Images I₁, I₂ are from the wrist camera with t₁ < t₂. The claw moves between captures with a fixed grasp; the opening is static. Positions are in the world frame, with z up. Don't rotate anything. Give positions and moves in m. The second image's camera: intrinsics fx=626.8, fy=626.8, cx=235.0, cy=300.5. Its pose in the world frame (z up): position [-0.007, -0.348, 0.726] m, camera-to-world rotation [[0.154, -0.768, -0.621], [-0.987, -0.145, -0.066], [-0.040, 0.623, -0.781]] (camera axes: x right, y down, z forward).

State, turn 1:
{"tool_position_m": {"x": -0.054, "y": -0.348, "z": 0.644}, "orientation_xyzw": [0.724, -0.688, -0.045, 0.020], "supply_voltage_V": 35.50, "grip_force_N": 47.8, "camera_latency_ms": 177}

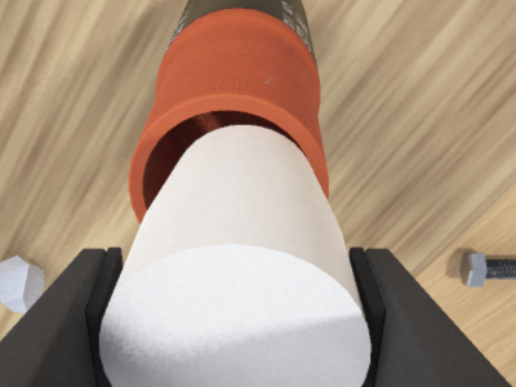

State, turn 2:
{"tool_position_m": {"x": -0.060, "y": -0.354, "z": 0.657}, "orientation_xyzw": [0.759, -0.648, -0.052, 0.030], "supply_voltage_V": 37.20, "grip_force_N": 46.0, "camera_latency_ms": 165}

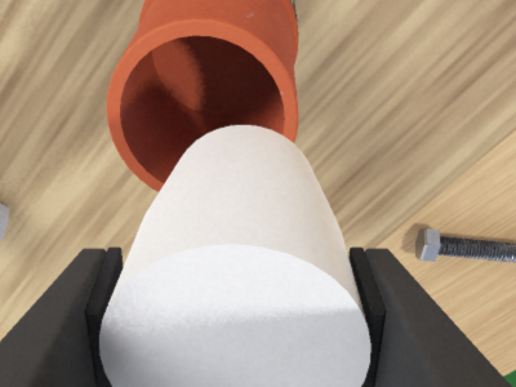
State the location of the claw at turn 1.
{"x": -0.054, "y": -0.348, "z": 0.644}
